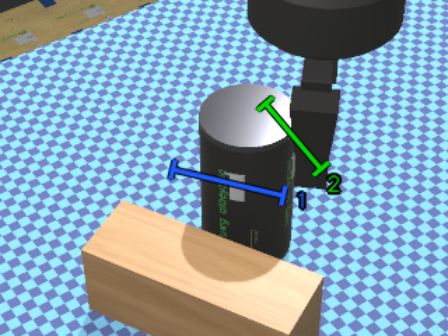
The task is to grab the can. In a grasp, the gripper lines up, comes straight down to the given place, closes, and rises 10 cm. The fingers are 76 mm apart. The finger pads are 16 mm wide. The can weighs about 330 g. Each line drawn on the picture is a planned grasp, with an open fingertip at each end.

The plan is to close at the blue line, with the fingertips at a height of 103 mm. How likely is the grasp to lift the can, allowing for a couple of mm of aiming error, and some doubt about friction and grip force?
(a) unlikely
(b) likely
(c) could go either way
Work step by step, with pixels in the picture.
Open fingertips: (172, 169) and (283, 195)
Way in: clear.
Between the pads: nothing. They close 7 mm to the side of it.
Answer: a
